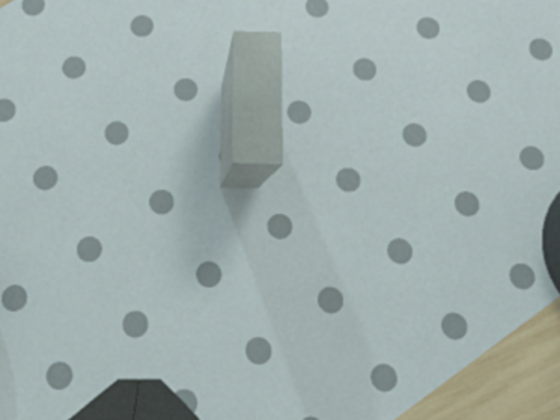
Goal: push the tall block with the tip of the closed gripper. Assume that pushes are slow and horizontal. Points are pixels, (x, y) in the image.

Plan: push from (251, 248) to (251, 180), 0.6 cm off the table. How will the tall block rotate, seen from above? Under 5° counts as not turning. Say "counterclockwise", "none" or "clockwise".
none
